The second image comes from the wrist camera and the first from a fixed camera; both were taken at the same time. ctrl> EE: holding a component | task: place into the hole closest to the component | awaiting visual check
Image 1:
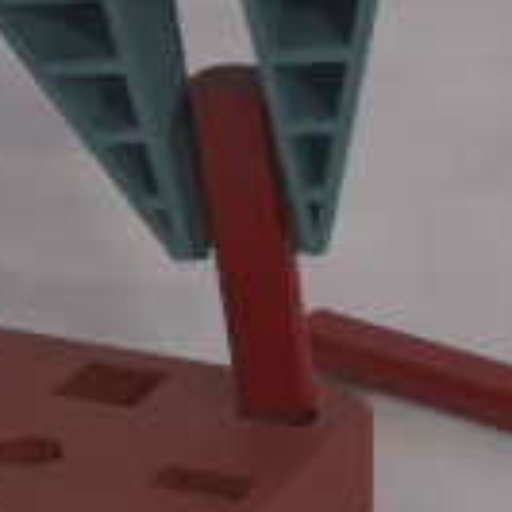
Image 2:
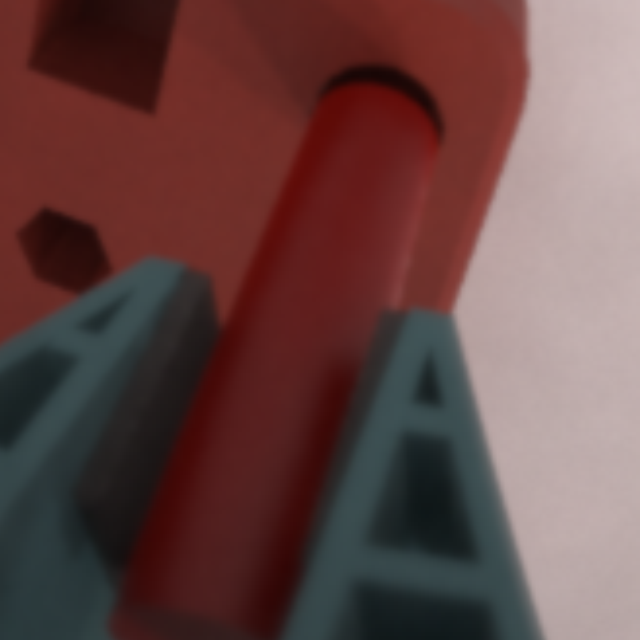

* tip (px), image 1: [277, 398]
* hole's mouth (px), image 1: [277, 413]
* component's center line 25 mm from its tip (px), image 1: [254, 251]
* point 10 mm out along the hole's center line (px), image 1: [276, 350]
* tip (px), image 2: [373, 137]
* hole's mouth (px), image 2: [376, 124]
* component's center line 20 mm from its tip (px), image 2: [320, 292]
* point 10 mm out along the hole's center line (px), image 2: [363, 179]
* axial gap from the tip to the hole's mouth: 2 mm
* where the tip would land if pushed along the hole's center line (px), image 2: [376, 125]
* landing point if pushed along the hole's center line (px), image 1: [277, 413]

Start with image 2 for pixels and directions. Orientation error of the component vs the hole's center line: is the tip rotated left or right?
right

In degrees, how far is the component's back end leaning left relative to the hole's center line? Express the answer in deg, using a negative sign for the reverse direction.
+3

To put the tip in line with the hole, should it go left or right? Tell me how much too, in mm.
0 mm

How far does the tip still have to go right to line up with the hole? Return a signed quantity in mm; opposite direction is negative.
0

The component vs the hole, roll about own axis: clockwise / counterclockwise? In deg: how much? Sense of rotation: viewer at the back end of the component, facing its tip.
14° counterclockwise

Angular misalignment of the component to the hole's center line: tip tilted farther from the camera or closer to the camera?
closer

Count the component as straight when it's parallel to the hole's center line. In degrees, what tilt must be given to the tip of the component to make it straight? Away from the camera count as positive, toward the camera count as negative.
+10°

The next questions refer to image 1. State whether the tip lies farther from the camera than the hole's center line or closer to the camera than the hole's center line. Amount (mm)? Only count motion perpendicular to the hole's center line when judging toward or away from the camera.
0 mm

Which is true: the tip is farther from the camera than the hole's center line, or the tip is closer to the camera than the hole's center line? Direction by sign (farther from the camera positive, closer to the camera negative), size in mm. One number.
0
